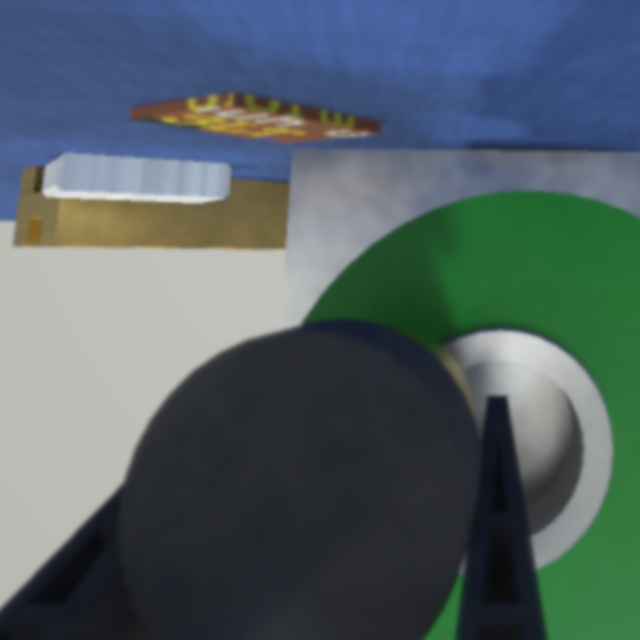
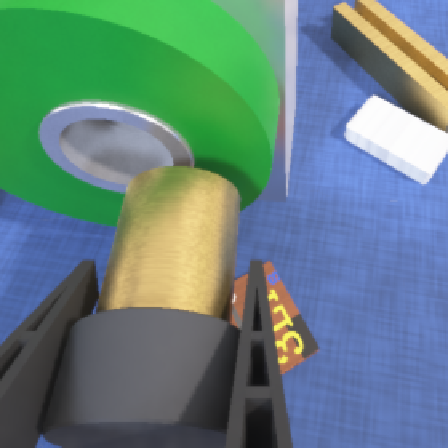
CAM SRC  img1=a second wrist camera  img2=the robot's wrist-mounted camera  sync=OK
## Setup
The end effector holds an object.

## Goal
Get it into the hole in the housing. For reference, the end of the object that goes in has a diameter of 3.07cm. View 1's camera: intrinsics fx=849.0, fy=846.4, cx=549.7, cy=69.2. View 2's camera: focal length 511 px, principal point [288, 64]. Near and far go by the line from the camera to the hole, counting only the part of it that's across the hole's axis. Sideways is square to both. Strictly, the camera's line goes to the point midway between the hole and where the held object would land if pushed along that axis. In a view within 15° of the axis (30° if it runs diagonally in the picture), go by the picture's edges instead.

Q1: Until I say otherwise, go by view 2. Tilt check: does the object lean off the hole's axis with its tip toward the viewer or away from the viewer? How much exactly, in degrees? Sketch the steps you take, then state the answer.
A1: Tip at [184, 198]
50 mm back along its center line: [148, 417]
If it were straight, that would be at [127, 416]
The difference has a component of 1.9 px toward the viewer
At about 1.06 px/mm, that's 1.9 / 1.06 = 1.8 mm
Its tail end leans asin(1.8 / 50) = 2° that way, so its tip points away from the viewer
Answer: 2° away

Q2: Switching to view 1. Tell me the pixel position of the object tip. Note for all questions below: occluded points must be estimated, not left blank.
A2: [385, 420]

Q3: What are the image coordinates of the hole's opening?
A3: [498, 450]

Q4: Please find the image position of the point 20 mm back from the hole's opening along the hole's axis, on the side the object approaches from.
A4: [502, 478]

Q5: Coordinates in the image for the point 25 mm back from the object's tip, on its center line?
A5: [352, 453]

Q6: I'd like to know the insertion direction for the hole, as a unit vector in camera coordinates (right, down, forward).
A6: [-0.09, 0.22, 0.97]

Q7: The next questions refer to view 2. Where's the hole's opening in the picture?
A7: [116, 154]

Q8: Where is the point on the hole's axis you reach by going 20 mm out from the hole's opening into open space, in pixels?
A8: [90, 221]

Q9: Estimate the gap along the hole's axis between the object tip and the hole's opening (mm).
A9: 7.7

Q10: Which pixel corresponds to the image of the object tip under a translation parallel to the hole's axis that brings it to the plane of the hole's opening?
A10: [190, 173]

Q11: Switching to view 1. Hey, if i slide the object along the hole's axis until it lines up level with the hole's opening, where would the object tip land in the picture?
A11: [390, 412]
